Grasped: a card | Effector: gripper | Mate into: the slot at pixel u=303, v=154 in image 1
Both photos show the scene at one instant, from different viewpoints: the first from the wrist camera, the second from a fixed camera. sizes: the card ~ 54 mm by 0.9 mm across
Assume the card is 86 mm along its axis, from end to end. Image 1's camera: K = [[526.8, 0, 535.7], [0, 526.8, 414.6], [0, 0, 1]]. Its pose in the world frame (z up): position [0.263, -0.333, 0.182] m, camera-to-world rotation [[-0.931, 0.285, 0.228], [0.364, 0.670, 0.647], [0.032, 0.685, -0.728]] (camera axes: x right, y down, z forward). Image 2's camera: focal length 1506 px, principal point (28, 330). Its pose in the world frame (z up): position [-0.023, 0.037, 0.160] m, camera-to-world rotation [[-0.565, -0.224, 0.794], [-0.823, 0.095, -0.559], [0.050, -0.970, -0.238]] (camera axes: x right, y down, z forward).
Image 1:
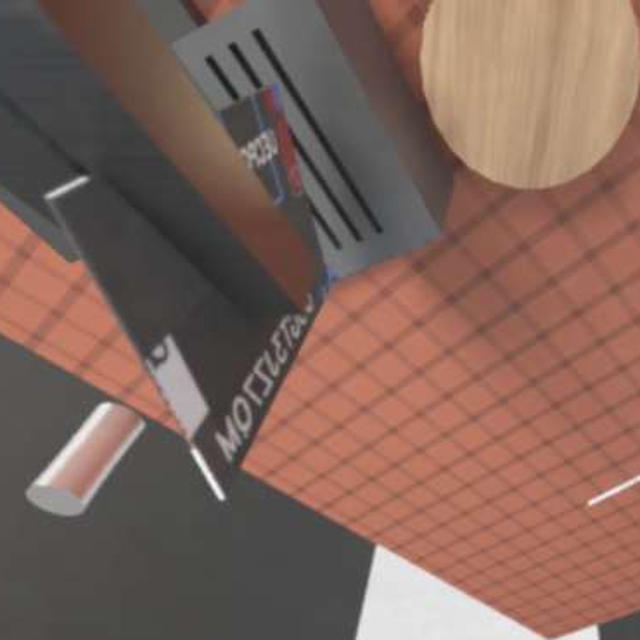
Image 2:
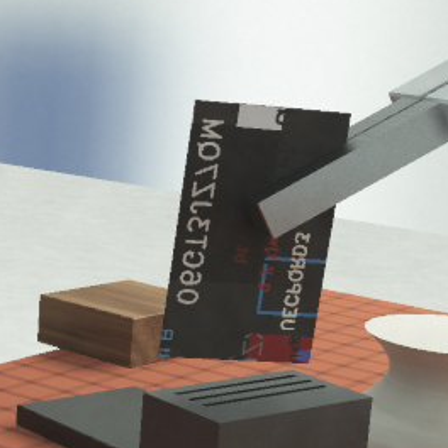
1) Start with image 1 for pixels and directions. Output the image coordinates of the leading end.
(305, 197)
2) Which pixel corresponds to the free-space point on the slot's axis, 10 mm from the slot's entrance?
(292, 166)
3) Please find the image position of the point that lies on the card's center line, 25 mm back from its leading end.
(277, 230)
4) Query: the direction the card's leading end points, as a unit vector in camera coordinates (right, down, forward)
[-0.07, -0.64, 0.76]
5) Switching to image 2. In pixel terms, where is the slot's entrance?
(251, 390)
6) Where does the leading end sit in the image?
(234, 360)
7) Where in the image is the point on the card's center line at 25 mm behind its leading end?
(245, 288)
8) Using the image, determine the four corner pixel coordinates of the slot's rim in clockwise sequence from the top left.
(186, 398), (307, 379), (312, 381), (191, 400)
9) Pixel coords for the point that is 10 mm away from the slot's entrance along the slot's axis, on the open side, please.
(254, 361)
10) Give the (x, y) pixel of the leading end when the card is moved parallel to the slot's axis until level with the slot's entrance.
(231, 391)
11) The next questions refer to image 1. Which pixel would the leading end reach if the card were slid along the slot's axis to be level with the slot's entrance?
(316, 182)
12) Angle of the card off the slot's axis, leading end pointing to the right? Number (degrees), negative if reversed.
-2
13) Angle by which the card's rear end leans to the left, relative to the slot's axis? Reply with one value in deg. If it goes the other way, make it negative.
-2
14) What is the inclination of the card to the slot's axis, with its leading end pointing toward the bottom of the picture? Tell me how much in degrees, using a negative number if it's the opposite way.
+3
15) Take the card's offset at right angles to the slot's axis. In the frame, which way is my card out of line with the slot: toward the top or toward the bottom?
bottom
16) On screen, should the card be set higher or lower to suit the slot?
higher
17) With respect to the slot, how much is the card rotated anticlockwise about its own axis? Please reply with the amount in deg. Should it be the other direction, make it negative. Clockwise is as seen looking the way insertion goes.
-21
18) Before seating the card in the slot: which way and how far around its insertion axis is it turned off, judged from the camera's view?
clockwise 21°
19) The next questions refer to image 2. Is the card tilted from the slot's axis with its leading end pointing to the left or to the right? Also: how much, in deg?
4° left
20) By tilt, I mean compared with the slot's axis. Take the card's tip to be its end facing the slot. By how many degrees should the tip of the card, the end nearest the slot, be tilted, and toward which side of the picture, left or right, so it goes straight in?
4° to the right
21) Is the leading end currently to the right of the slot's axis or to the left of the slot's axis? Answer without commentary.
Left
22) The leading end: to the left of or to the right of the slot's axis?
Left
